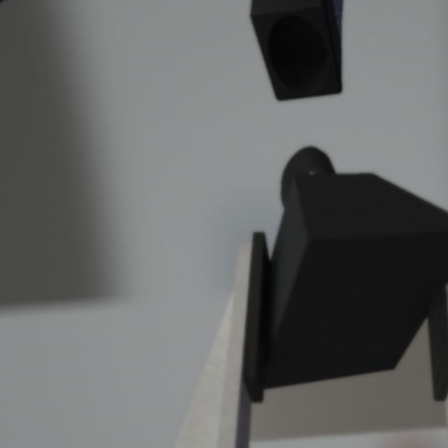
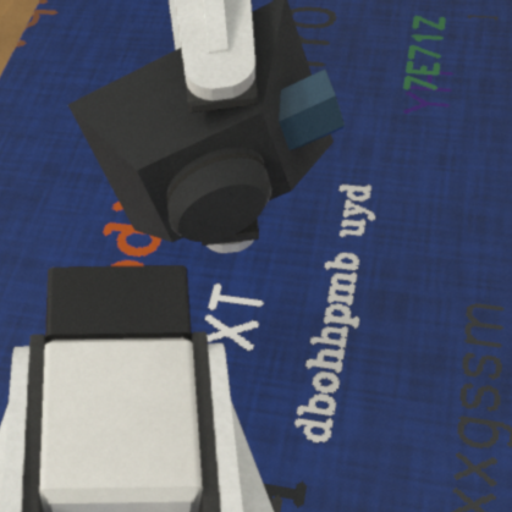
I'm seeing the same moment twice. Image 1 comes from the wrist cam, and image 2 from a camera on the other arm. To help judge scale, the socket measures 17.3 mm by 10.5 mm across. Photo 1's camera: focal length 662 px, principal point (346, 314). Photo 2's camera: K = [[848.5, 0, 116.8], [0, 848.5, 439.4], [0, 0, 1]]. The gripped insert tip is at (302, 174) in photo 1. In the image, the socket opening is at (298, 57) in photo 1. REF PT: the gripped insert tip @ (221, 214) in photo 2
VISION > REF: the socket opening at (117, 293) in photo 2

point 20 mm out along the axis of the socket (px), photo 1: (295, 140)
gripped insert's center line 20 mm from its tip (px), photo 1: (334, 253)
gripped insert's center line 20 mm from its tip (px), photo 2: (209, 157)
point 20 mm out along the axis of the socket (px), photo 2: (116, 194)
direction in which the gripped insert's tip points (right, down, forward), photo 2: [0.01, 0.68, -0.73]
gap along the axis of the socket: 13.2 mm
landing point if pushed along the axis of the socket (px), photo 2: (228, 281)
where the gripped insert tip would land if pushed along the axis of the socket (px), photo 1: (304, 124)
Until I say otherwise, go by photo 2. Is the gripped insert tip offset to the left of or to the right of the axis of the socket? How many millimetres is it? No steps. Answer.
16.2 mm right
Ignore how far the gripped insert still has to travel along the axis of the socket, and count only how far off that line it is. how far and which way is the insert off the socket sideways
16.2 mm right
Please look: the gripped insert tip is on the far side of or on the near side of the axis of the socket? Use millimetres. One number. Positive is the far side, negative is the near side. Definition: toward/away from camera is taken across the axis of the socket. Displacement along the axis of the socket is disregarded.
-1.0
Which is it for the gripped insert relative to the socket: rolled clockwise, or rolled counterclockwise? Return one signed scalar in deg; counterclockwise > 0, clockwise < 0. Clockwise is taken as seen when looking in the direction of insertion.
-25
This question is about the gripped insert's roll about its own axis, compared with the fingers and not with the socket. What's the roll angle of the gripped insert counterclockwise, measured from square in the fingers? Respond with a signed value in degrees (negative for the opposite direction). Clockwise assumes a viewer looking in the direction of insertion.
-17
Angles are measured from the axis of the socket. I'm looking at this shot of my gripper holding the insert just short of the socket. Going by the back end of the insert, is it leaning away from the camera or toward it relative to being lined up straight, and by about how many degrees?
Away from the camera, 18°
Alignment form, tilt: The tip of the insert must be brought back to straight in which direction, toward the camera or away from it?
The tip must be brought back 18° away from the camera.
